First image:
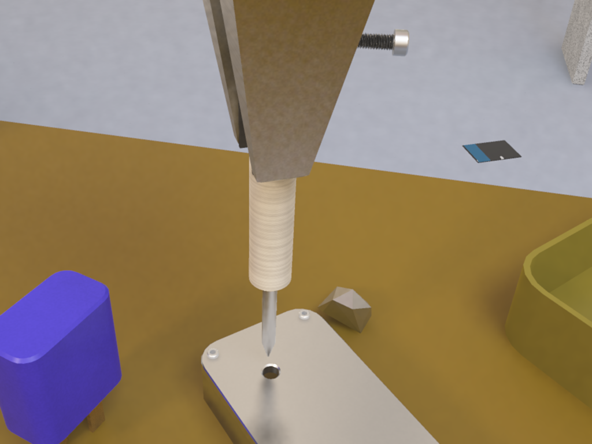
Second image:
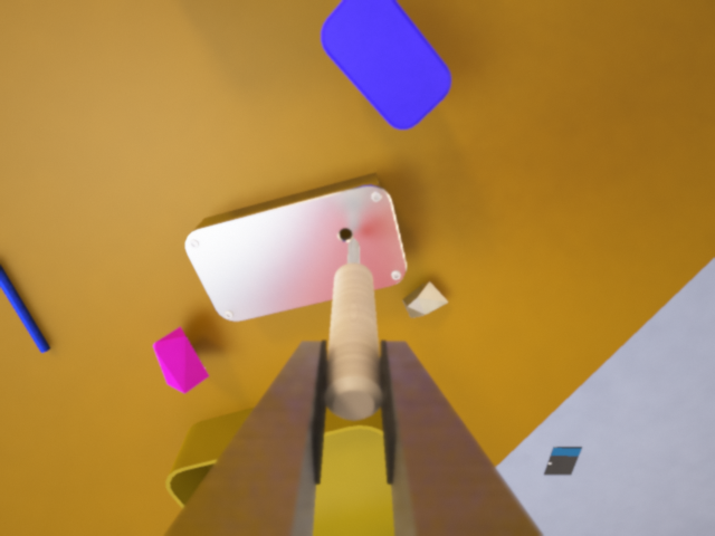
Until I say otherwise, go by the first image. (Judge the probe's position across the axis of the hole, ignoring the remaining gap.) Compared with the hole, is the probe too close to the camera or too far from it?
Too far
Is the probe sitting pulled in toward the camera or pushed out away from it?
Pushed out away from the camera, 3.3 mm.
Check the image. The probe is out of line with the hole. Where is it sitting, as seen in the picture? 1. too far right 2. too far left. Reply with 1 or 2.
2
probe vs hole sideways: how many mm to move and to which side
1.1 mm, right
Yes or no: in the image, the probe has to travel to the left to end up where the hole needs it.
No
